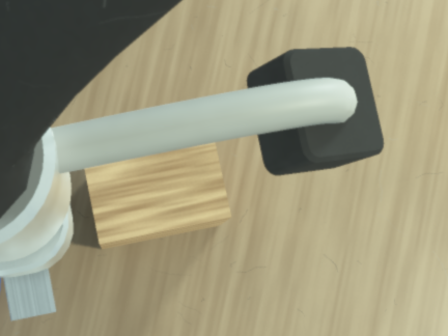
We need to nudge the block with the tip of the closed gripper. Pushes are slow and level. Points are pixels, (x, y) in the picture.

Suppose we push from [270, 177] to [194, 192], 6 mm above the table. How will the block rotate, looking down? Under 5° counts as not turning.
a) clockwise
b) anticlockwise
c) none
c
